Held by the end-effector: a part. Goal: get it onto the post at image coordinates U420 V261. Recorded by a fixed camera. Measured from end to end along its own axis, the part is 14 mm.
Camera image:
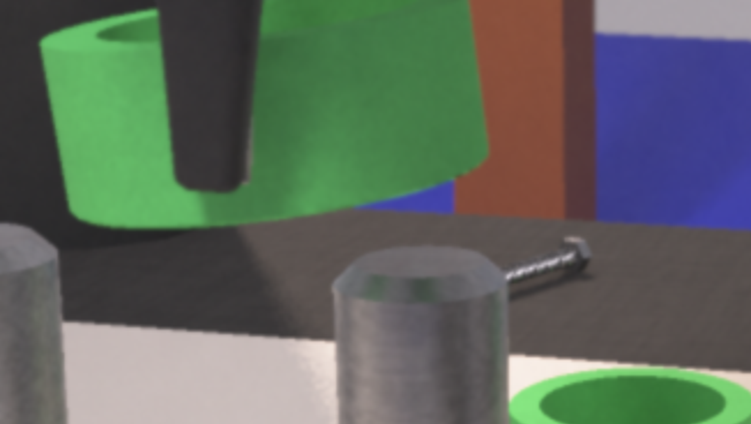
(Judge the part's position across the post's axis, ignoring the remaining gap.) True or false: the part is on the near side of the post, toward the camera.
True
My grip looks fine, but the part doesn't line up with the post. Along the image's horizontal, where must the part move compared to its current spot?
To the right of it.
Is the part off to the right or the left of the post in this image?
The left
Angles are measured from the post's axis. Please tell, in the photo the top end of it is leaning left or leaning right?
left
